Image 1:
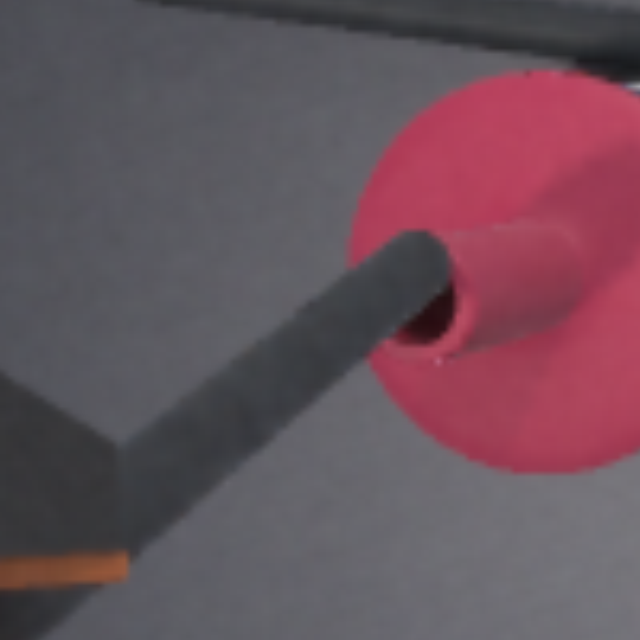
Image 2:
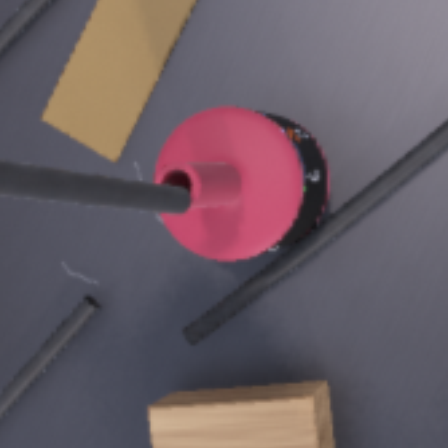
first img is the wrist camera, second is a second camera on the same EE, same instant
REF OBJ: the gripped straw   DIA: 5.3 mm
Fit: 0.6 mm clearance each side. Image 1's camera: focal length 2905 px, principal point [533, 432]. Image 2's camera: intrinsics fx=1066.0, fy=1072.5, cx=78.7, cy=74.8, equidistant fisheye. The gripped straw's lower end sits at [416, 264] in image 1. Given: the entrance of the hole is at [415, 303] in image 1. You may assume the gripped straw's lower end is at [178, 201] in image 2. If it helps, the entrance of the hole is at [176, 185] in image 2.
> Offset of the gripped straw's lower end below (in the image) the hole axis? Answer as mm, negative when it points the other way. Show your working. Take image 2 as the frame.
Tip at [178, 201], hole at [176, 185]
Gap along the axis ≈ 2.9 mm
Pushed straight in, it lands at [183, 200]
Its miss has a component of 15.3 px toward the bottom of the picture
Scale that way ≈ 5.24 px/mm
Offset = 15.3 / 5.24 = 2.9 mm
So: 2.9
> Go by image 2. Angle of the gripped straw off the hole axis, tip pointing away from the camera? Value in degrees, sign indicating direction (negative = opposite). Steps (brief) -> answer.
Tip at [178, 201]
50 mm back along its center line: [29, 181]
If it were straight, that would be at [70, 209]
The difference has a component of 40.8 px further from the camera
At about 6.14 px/mm, that's 40.8 / 6.14 = 6.6 mm
Its tail end leans asin(6.6 / 50) = 8° that way, so its tip points nearer to the camera
So: -8
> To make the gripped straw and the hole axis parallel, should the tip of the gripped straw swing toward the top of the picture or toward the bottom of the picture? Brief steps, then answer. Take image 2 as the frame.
Tip at [178, 201]
50 mm back along its center line: [29, 181]
If it were straight, that would be at [70, 209]
The difference has a component of 30.2 px toward the top of the picture
At about 6.82 px/mm, that's 30.2 / 6.82 = 4.4 mm
Its tail end leans asin(4.4 / 50) = 5° that way, so its tip points toward the bottom of the picture
So: Up
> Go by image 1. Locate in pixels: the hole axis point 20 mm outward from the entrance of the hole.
[324, 324]
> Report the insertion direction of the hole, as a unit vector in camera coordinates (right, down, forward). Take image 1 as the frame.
[0.26, -0.11, 0.96]
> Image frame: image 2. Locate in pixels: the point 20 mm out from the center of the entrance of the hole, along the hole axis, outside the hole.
[140, 187]
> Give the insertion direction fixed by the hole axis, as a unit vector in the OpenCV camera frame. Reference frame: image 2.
[0.40, 0.08, 0.91]
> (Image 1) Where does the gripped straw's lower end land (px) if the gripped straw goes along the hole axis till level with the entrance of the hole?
[428, 262]
